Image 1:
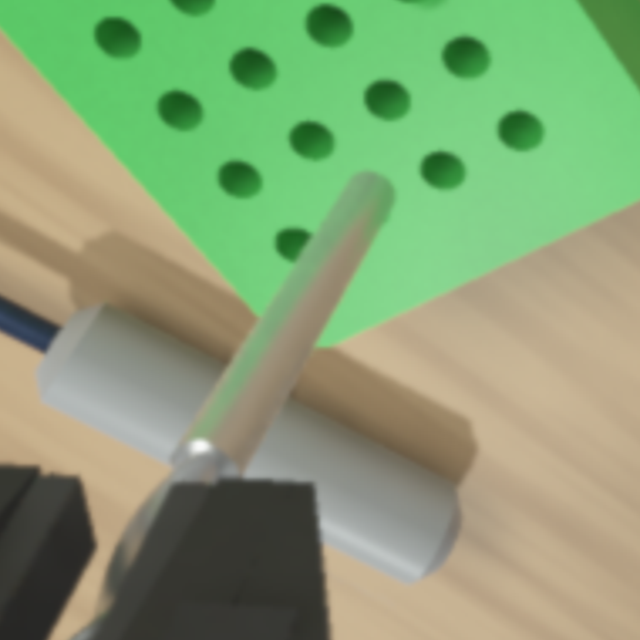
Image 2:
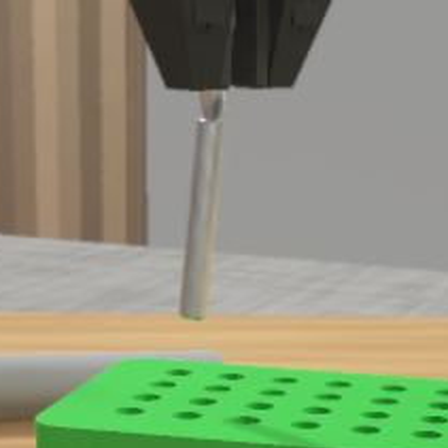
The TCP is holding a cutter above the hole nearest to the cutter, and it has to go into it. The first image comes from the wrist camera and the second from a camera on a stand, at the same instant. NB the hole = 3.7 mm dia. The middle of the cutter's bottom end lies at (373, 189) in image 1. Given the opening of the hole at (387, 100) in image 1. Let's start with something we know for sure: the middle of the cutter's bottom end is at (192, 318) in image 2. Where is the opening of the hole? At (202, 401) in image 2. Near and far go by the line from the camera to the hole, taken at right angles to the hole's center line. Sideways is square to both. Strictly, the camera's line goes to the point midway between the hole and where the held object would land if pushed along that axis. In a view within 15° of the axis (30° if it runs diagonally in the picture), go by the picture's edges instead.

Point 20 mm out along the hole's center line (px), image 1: (308, 276)
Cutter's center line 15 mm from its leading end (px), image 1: (280, 344)
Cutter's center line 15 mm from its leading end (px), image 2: (204, 195)
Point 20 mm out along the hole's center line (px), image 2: (204, 242)
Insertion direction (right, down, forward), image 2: [-0.02, 0.95, 0.31]
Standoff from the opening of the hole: 11 mm
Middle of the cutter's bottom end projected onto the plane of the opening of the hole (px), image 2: (191, 403)
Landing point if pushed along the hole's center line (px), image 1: (408, 104)
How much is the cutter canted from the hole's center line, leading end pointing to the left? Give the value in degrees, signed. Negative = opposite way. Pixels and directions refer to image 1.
-6
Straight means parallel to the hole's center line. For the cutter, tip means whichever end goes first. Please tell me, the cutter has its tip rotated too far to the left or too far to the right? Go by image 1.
Too far to the right.
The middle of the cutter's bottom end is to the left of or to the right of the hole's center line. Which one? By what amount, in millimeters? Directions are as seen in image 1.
2 mm right
